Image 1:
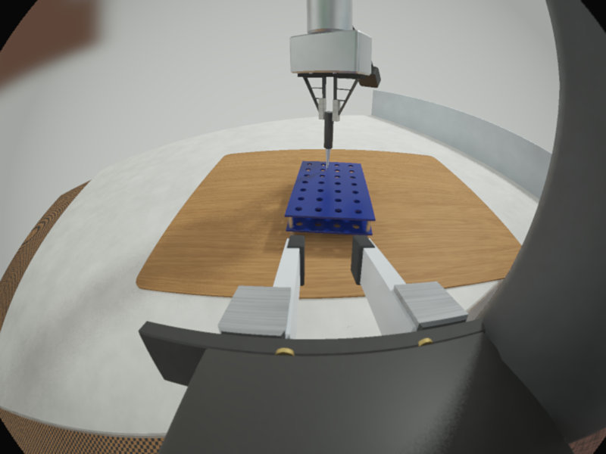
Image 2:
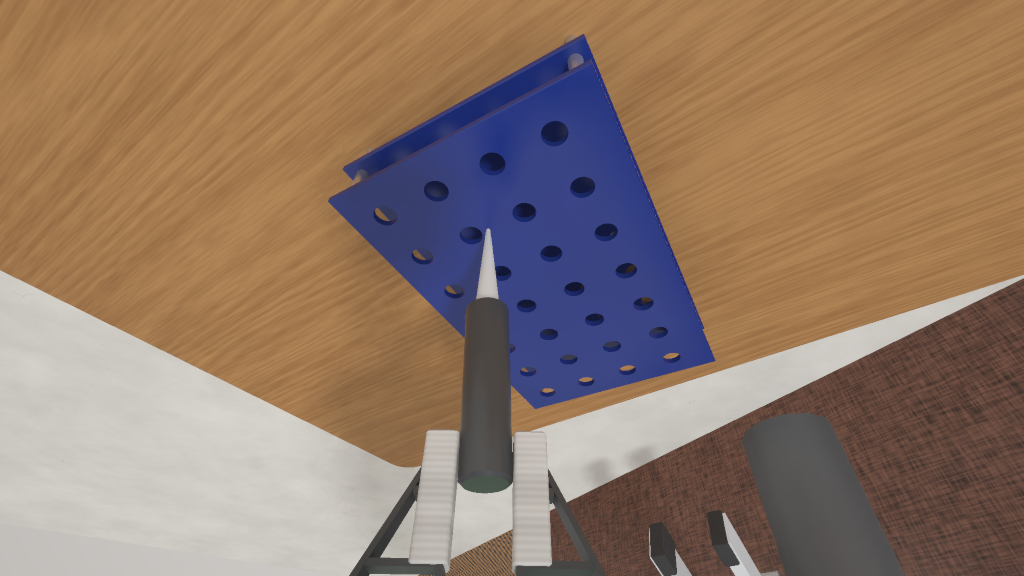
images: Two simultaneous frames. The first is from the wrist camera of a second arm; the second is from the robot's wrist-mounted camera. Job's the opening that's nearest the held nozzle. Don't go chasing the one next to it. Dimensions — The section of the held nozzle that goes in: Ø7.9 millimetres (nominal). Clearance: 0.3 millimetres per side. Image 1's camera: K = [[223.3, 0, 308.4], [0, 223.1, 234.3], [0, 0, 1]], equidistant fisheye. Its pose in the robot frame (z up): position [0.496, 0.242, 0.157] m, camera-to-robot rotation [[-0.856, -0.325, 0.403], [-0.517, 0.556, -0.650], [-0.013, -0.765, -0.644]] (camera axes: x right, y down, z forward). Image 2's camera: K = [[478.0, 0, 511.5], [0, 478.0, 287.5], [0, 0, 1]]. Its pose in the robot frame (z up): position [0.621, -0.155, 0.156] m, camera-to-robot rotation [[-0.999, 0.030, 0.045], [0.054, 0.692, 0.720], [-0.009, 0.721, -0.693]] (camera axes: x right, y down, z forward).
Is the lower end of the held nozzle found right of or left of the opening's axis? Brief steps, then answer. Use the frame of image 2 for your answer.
Leading end at (488, 230), opening at (471, 235)
Gap along the axis ≈ 0.2 mm
Pushed straight in, it lands at (488, 229)
Its miss has a component of 16.5 px right
Scale that way ≈ 2.71 px/mm
Offset = 16.5 / 2.71 = 6.1 mm
Answer: right

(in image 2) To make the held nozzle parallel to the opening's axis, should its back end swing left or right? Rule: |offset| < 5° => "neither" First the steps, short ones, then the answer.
Leading end at (488, 230)
50 mm back along its center line: (487, 342)
If it were straight, that would be at (480, 338)
The difference has a component of 6.7 px right
At about 3.37 px/mm, that's 6.7 / 3.37 = 2.0 mm
Its back end leans asin(2.0 / 50) = 2° that way, so its leading end points left
Answer: neither

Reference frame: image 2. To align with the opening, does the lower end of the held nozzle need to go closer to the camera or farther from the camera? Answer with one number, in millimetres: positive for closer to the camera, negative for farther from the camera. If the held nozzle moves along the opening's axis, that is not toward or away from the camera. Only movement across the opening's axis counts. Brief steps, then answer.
Image 2: leading end at (488, 230), opening at (471, 235)
Image 1: leading end at (327, 170), opening at (322, 169)
Let g be the gap along the axis, d the offset away from image 2's camera, and s the offset to the right in image 2
s ≈ 6.1 mm
In image 2 it looks -2.7 mm out along the axis: 0.65 g + 0.76 d - 0.02 s = -2.7
In image 1 it looks -0.2 mm out along the axis: 0.92 g - 0.32 d - 0.24 s = -0.2
Solving: g = 0.1 mm, d = -3.5 mm
Answer: -3.5

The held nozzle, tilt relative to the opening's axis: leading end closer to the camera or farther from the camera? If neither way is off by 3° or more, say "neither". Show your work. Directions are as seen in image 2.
Leading end at (488, 230)
50 mm back along its center line: (487, 342)
If it were straight, that would be at (480, 338)
The difference has a component of 4.0 px farther from the camera
At about 2.06 px/mm, that's 4.0 / 2.06 = 1.9 mm
Its back end leans asin(1.9 / 50) = 2° that way, so its leading end points closer to the camera
Answer: neither
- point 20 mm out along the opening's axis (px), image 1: (323, 157)
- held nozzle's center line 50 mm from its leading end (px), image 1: (328, 139)
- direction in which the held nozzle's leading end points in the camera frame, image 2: [-0.03, -0.75, 0.66]
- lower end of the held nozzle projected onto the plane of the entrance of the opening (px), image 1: (327, 170)

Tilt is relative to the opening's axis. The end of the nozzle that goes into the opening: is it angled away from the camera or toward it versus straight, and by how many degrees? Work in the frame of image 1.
Away from the camera, 3°
